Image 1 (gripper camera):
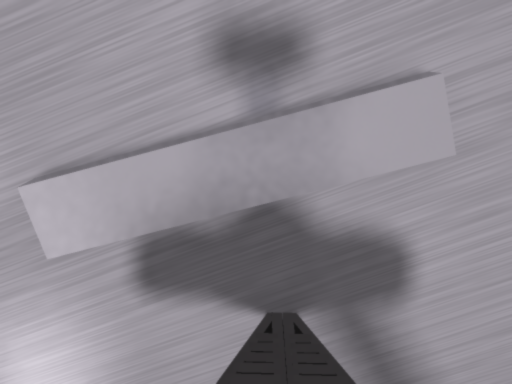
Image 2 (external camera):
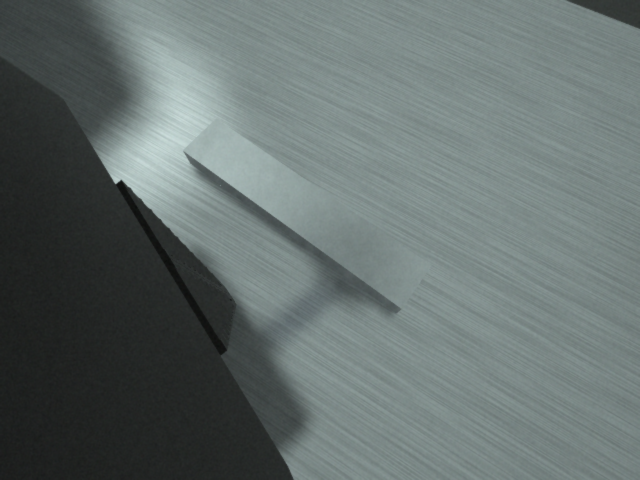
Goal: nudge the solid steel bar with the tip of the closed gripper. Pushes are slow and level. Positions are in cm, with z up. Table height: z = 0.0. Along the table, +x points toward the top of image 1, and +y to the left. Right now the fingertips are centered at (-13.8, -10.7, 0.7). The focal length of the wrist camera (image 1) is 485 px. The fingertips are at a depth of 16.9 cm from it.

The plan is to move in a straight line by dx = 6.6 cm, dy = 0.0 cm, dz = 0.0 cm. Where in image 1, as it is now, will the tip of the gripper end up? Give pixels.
(284, 135)

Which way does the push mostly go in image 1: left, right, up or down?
up

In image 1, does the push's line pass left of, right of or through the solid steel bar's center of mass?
Right of it

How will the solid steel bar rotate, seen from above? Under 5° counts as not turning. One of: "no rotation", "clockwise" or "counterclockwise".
counterclockwise
